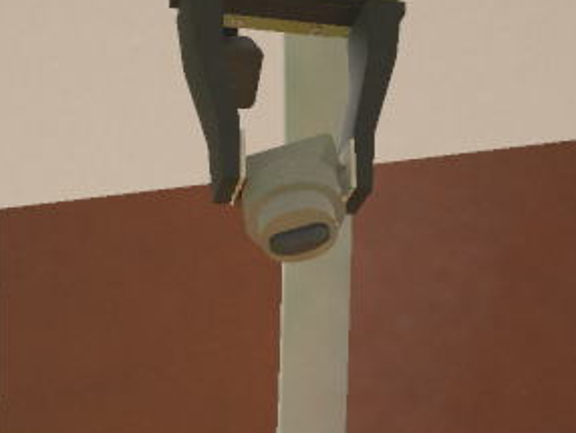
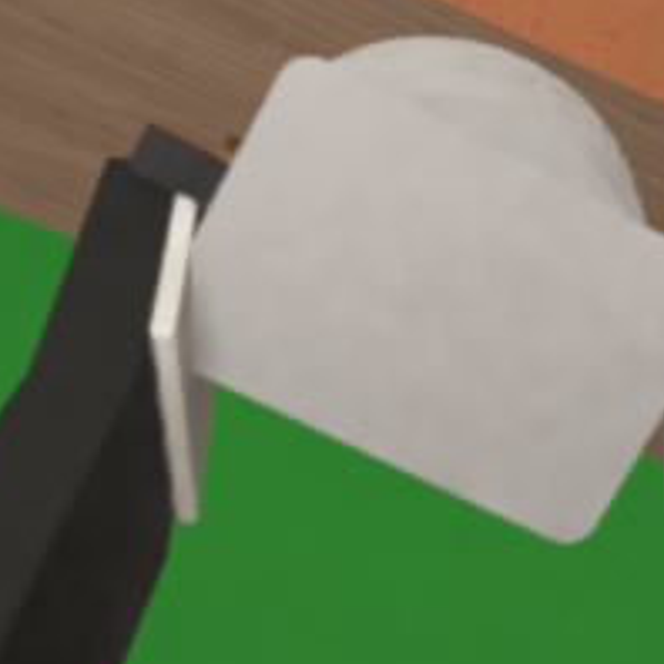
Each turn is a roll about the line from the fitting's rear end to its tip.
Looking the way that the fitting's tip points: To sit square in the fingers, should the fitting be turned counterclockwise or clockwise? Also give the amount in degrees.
Counterclockwise, 27 degrees
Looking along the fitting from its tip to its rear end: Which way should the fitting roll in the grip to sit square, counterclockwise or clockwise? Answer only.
Clockwise
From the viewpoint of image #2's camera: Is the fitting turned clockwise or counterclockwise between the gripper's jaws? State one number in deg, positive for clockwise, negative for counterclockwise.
27
